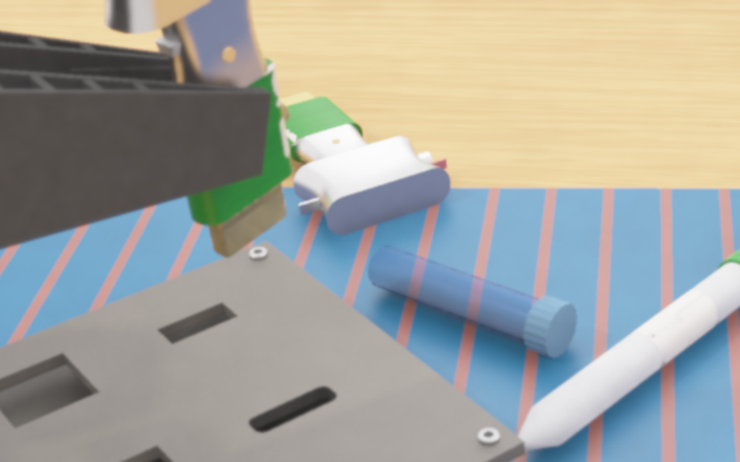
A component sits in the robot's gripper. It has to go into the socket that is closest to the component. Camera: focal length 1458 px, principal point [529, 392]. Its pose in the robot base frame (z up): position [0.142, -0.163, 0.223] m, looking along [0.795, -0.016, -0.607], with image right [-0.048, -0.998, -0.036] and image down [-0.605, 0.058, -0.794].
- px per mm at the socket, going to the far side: 2.7

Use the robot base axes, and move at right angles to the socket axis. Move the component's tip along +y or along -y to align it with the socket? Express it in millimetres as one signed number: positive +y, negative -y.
-2.1

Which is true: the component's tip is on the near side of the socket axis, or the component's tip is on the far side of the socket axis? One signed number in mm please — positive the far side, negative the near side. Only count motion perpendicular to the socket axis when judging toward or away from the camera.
-1.0

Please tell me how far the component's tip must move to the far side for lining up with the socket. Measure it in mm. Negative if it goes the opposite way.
+1.0

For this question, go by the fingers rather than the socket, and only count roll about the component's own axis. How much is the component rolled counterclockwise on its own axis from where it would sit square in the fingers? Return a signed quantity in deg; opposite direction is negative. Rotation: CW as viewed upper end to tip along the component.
+16

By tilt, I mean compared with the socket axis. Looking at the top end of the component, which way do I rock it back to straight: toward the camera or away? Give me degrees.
Away from the camera, 4°

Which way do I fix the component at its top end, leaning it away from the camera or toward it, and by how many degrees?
Away from the camera, 4°

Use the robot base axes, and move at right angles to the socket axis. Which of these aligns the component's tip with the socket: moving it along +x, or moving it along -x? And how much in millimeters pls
+x, 1.4 mm

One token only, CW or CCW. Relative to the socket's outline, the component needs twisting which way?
CW

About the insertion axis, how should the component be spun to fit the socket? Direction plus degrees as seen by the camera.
CW 16°

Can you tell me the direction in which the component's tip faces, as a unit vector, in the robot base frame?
[0.07, -0.01, -1.00]
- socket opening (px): [293, 409]

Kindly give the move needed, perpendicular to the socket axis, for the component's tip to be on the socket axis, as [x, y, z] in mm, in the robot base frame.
[1.4, -2.1, 0.0]
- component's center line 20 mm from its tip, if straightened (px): [235, 146]

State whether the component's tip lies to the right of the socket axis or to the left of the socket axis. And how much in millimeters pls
left, 2.4 mm

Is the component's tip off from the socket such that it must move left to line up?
no
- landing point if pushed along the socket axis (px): [283, 413]
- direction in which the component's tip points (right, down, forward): [0.04, 0.75, 0.66]
